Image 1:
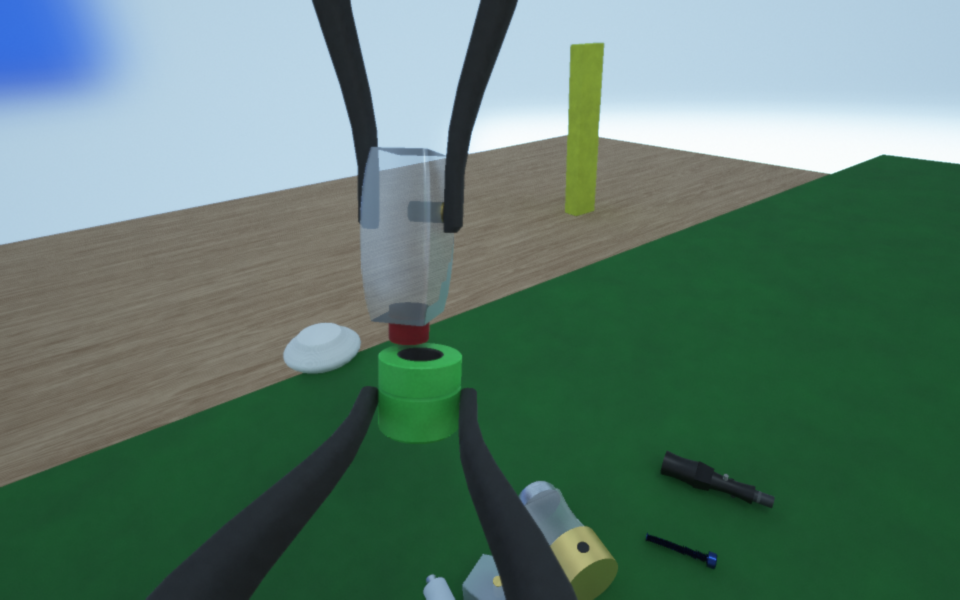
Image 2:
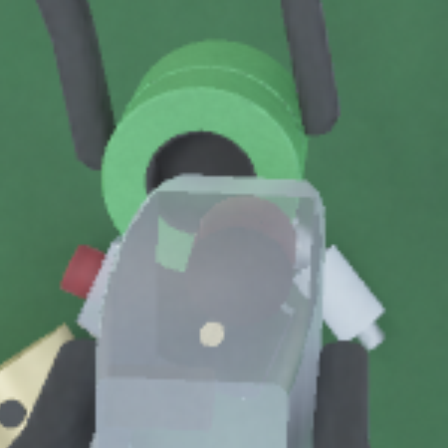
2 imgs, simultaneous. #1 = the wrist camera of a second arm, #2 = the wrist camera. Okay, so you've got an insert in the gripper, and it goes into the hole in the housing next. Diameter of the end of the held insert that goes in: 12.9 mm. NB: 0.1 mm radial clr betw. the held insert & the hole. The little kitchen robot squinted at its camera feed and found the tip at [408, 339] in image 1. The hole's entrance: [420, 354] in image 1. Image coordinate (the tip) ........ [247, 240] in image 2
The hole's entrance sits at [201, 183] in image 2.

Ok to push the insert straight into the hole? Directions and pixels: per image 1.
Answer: Not yet. Move the insert 3.7 mm right and 8.2 mm closer to the camera. Then guide it straight in.
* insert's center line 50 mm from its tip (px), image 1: [411, 179]
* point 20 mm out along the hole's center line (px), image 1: [421, 290]
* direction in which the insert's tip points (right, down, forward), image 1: [-0.04, 0.98, 0.19]
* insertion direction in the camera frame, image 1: [-0.04, 0.98, 0.19]
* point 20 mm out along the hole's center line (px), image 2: [180, 246]
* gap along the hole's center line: 2.2 mm
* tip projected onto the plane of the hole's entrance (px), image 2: [248, 233]
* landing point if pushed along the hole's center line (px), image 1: [408, 346]

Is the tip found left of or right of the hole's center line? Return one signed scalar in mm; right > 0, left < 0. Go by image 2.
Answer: 7.5

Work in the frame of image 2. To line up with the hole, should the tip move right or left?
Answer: left

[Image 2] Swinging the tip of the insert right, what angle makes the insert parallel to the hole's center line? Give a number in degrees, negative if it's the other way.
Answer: 0

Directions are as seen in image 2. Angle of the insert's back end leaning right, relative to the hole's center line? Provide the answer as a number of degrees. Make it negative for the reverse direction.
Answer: 0
